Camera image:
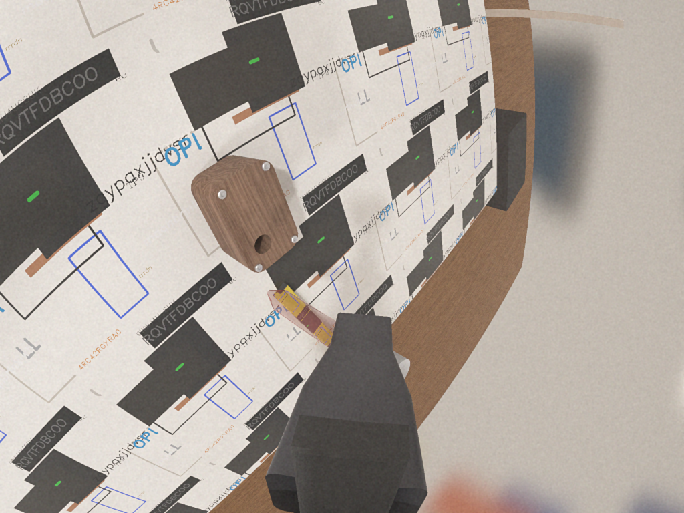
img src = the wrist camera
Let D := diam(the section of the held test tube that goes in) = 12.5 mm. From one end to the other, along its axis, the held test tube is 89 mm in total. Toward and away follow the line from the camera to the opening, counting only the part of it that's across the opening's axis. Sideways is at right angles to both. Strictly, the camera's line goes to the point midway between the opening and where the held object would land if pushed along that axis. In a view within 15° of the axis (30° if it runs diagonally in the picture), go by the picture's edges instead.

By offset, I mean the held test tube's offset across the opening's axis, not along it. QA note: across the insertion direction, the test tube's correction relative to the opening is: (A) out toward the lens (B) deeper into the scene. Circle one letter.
B
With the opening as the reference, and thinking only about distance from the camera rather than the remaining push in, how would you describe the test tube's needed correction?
Further from the camera
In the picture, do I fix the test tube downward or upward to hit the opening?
Fix it upward in the picture.
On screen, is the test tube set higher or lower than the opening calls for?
lower
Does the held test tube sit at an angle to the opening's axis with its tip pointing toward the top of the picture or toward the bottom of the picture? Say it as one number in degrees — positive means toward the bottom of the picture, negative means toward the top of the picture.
+0.1
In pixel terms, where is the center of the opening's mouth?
[263, 244]
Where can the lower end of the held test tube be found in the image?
[269, 292]
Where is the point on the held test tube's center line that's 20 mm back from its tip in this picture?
[291, 307]
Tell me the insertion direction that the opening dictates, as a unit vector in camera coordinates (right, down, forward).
[-0.71, -0.31, 0.63]
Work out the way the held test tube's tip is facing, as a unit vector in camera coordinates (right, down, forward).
[-0.71, -0.31, 0.63]
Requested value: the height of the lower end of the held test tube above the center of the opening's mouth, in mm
37.9
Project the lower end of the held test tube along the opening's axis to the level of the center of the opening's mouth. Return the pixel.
[236, 269]
